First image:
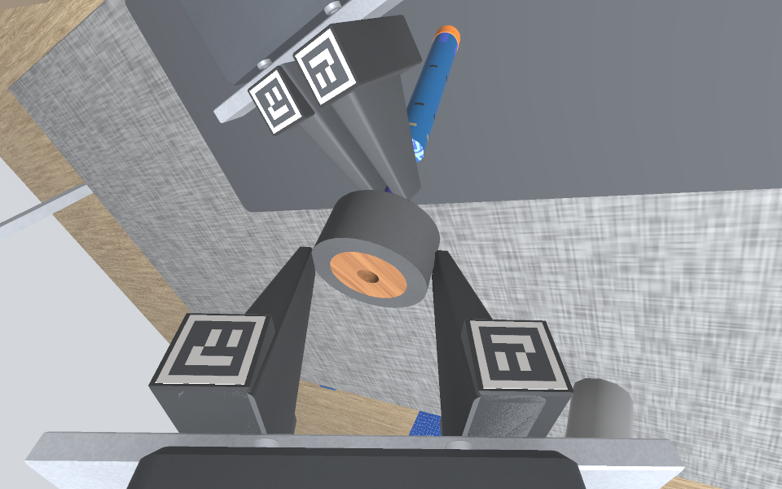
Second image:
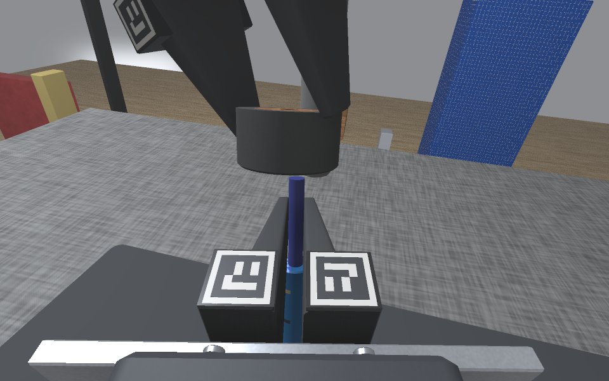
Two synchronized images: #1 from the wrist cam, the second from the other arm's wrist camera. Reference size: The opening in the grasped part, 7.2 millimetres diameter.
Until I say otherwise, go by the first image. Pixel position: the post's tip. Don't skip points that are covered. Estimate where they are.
[383, 218]
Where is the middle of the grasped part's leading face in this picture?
[386, 228]
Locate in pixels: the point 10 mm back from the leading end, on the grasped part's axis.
[377, 251]
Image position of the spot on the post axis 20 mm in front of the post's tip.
[366, 264]
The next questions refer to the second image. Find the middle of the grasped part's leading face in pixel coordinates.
[288, 163]
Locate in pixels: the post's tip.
[296, 178]
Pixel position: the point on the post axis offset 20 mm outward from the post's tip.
[297, 125]
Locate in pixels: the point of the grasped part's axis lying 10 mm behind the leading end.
[288, 137]
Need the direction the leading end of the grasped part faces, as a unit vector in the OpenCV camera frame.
[-0.04, 0.96, 0.29]
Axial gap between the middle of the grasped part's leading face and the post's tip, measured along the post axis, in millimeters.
6 mm
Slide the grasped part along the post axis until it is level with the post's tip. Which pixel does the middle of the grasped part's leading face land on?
[288, 177]
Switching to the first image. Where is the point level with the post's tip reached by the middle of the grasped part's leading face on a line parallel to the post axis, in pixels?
[390, 216]
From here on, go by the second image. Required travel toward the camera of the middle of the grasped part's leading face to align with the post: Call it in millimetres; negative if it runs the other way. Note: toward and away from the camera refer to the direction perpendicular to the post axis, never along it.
0
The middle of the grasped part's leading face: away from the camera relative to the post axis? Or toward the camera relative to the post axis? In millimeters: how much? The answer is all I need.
0 mm
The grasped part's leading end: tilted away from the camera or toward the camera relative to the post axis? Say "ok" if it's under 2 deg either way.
ok
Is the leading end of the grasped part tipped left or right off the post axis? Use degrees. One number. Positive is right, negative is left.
-1
